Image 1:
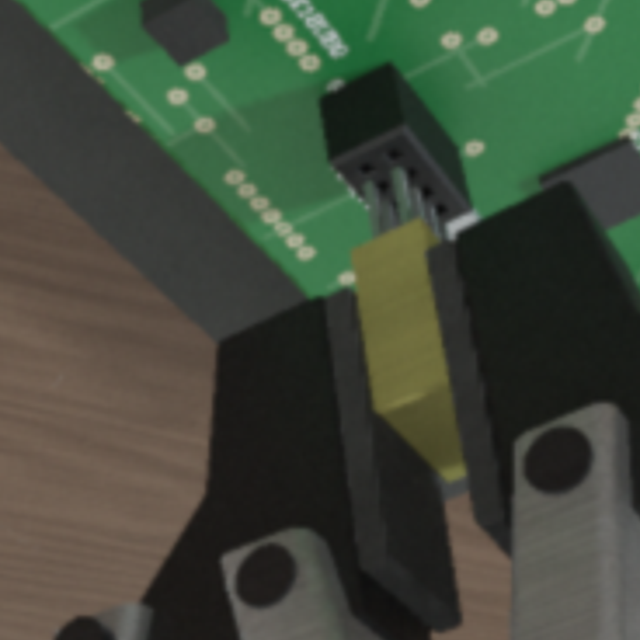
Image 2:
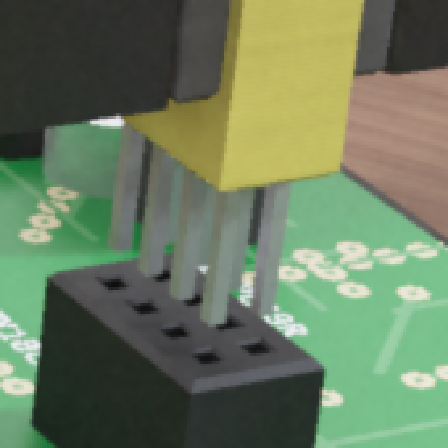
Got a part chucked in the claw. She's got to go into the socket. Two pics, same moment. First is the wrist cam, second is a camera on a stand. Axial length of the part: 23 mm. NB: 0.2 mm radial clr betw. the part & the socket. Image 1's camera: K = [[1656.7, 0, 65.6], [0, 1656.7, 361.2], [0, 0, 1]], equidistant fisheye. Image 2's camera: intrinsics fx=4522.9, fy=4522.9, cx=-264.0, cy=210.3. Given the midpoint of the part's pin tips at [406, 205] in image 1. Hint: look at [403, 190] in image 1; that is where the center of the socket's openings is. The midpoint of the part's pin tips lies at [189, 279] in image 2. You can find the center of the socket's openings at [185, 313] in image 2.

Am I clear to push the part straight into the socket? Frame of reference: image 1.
Yes. It's lined up and straight, so guide it straight in.
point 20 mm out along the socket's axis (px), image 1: [440, 388]
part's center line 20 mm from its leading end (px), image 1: [444, 406]
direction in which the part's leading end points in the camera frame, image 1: [-0.01, -0.78, 0.63]
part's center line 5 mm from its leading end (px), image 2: [202, 176]
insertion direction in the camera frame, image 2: [-0.07, 0.90, 0.42]
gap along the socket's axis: 2 mm
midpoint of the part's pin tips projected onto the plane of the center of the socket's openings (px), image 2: [185, 313]
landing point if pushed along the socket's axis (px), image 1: [403, 190]
